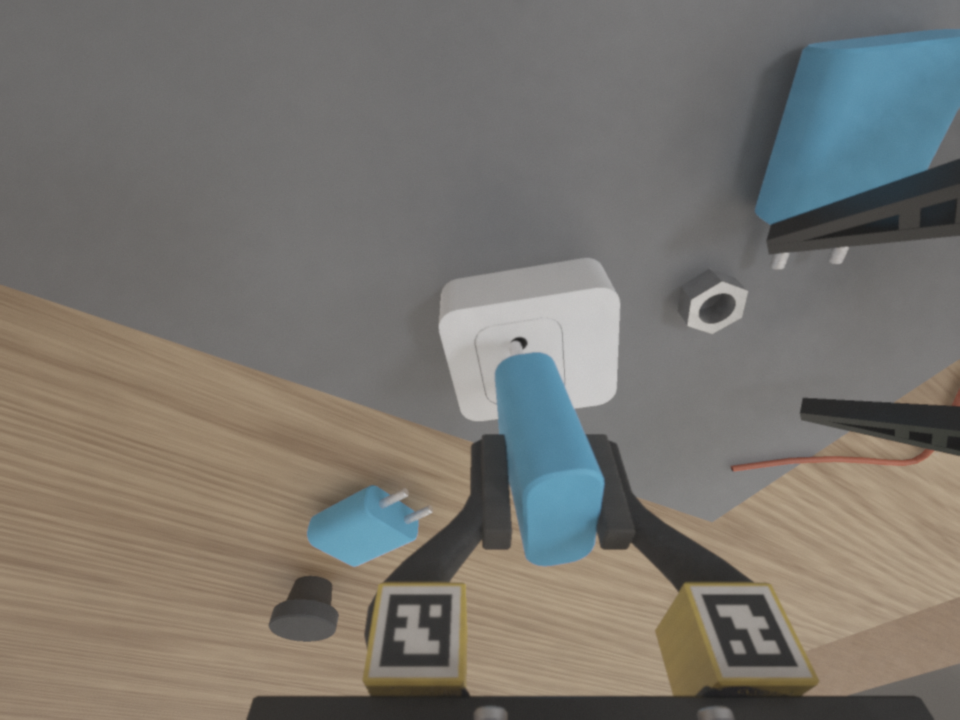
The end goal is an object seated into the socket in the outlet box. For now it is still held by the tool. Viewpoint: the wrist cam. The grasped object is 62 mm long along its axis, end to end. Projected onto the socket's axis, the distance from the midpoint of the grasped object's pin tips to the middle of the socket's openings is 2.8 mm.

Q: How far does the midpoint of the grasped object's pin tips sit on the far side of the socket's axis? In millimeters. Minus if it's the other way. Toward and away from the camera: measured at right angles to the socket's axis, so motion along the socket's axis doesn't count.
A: -1.6
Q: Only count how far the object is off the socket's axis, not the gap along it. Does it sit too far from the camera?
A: No.
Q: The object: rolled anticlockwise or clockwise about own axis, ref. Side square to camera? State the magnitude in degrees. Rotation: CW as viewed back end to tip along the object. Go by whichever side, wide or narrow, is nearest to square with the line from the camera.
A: 10.8° clockwise
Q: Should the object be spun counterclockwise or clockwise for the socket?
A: Counterclockwise
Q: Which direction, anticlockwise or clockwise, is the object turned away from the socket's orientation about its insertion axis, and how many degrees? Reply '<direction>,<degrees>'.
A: clockwise,4.5
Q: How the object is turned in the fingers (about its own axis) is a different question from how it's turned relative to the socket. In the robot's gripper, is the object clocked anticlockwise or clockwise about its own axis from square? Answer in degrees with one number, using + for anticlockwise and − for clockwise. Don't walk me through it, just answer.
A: 5.1
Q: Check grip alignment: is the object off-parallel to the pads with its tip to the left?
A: Yes
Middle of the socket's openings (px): [521, 364]
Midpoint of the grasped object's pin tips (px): [515, 367]
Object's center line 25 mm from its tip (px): [530, 417]
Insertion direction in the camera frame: [-0.03, -0.63, 0.78]
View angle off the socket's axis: 39.7°
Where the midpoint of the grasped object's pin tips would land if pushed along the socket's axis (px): [514, 362]
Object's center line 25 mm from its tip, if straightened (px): [523, 418]
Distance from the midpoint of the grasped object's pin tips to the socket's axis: 2.9 mm
